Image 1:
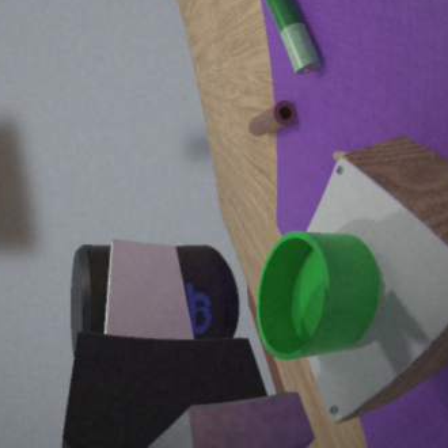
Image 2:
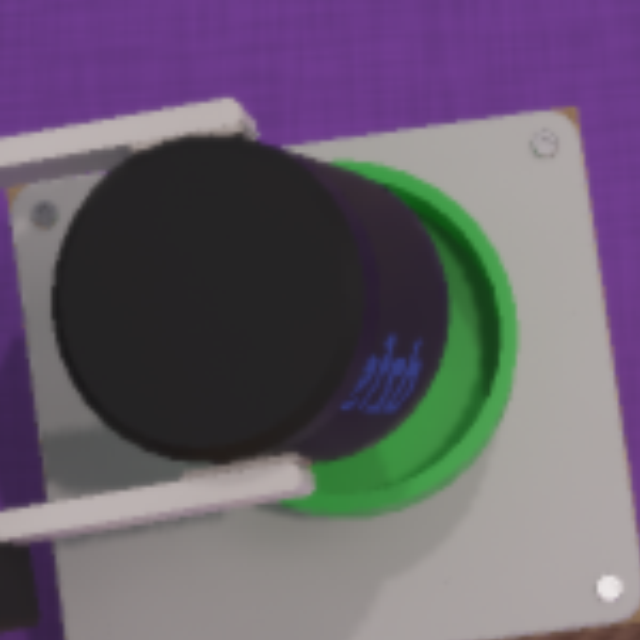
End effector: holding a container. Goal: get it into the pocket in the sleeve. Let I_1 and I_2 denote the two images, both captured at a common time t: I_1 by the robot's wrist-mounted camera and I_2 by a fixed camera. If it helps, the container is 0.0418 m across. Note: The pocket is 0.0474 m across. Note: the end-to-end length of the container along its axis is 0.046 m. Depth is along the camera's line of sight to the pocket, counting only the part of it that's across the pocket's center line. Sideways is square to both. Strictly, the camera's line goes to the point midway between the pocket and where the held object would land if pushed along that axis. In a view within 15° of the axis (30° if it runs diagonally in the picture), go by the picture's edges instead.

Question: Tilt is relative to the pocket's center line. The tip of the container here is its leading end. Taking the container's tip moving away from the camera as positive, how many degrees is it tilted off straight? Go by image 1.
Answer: 10°

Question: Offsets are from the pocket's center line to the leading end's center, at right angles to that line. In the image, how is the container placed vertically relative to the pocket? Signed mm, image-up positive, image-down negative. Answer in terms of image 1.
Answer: -2.5 mm

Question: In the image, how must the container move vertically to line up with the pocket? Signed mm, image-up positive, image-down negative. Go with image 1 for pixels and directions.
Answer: +2.5 mm

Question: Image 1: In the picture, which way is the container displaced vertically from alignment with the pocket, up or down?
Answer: Down

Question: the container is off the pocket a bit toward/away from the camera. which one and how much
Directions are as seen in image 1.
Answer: toward, 2.0 mm

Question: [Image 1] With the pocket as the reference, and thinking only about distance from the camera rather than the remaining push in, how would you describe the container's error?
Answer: Closer to the camera than the target

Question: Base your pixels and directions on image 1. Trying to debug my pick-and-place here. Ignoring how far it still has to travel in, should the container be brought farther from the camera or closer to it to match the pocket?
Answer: Farther

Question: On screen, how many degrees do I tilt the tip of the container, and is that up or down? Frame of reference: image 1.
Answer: 10°, down

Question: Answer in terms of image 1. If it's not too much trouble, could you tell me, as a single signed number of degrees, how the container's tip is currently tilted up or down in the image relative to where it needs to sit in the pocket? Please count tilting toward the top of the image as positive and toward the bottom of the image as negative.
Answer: +10°

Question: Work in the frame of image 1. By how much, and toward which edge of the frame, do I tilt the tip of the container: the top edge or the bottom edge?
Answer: 10° toward the bottom edge
